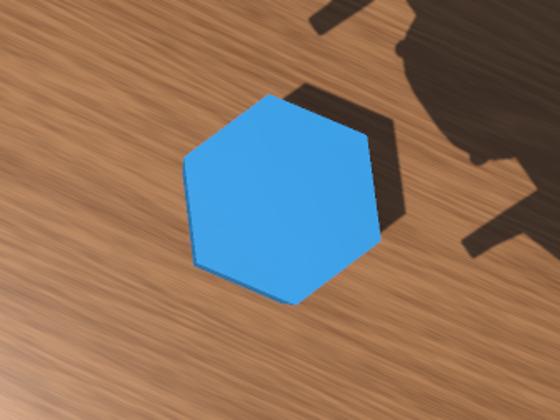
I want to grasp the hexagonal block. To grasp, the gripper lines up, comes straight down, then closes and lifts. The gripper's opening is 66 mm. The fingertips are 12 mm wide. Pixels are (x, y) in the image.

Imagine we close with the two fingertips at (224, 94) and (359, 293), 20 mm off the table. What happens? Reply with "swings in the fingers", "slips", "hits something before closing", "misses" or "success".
success
